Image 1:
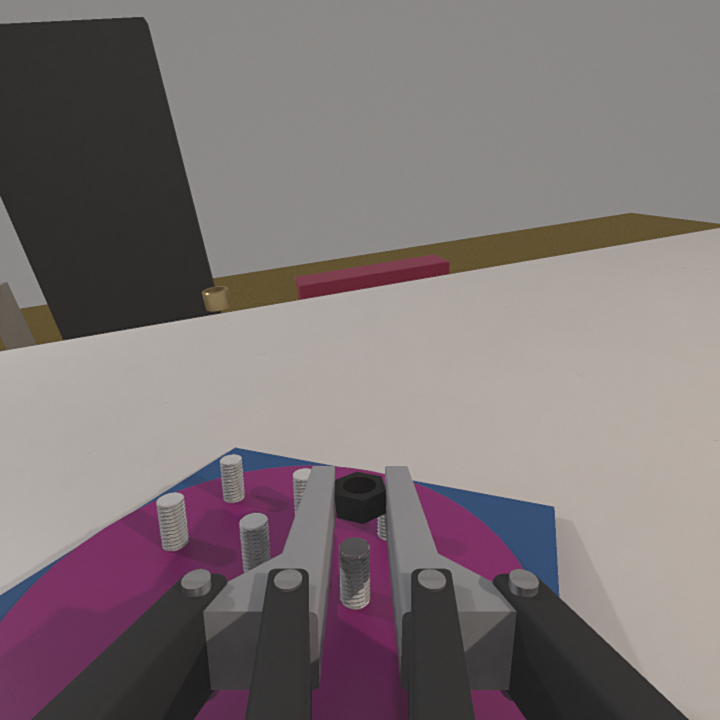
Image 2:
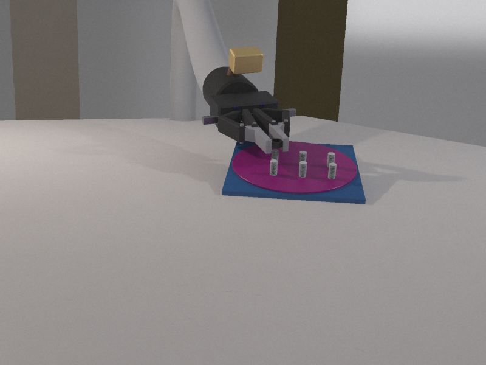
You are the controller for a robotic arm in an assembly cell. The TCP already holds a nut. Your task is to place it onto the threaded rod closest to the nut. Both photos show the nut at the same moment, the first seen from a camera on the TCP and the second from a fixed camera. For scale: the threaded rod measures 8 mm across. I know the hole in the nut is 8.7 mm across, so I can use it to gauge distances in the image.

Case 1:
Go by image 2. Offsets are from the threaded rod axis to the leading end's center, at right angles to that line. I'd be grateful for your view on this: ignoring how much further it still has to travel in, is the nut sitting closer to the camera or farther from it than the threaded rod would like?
closer
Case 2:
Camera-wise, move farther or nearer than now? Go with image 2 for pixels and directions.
Farther
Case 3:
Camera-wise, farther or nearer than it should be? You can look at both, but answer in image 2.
Nearer
